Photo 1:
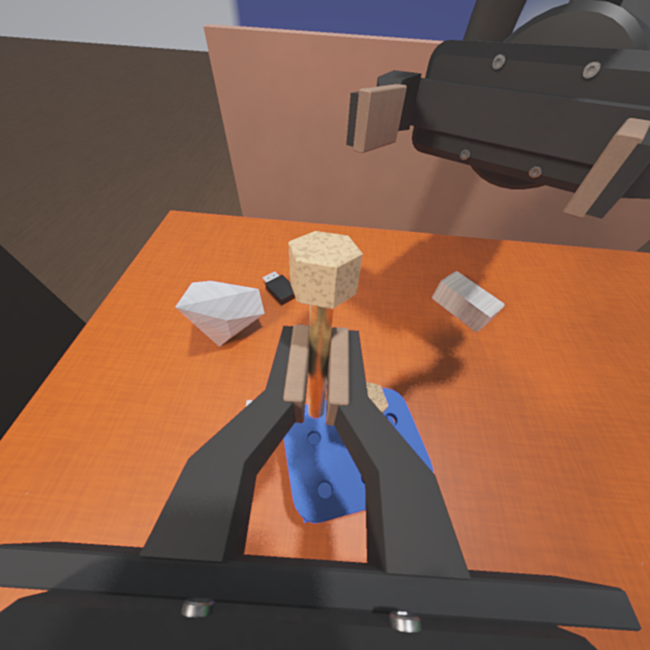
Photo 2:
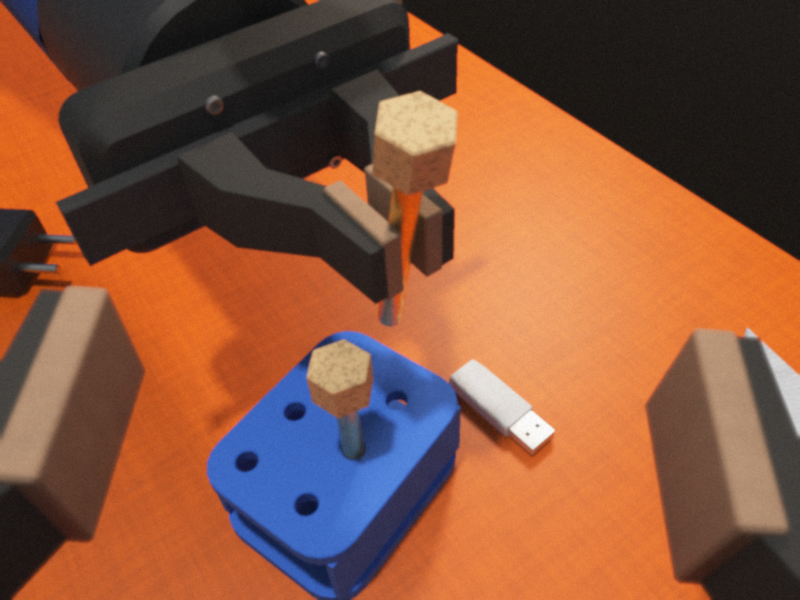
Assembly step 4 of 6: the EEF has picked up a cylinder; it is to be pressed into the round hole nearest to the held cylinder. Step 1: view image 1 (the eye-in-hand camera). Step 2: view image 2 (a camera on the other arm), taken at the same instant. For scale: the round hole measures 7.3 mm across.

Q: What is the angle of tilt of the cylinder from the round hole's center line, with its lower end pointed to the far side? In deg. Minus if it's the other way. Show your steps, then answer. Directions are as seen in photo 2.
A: If it were straight, the cylinder would be seen about 41° from end-on
It's seen about 32° from end-on
Its upper end leans 41 - 32 = 9° to the near side, so its lower end points to the far side
So: 9

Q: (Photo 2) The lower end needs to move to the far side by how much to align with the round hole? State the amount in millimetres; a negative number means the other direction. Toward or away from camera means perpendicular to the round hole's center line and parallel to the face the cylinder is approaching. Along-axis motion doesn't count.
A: 0.1

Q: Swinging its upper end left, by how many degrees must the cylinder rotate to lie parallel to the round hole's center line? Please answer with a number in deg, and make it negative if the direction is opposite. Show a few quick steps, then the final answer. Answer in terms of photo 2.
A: Lower end at [389, 317]
50 mm back along its center line: [405, 205]
If it were straight, that would be at [377, 181]
The difference has a component of 25.1 px right
At about 4.26 px/mm, that's 25.1 / 4.26 = 5.9 mm
Its upper end leans asin(5.9 / 50) = 7° that way, so its lower end points left
So: 7
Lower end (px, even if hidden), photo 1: [316, 411]
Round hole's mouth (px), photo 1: [314, 437]
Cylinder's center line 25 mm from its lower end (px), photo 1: [318, 375]
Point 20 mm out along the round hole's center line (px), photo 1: [315, 427]
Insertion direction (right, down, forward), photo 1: [-0.04, 0.59, 0.81]
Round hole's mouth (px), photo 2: [396, 399]
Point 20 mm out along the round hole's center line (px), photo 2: [393, 363]
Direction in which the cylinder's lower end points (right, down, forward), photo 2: [-0.09, 0.54, 0.84]
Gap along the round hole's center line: 42.3 mm
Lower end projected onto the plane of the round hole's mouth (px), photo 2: [396, 400]
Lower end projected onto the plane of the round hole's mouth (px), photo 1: [314, 437]
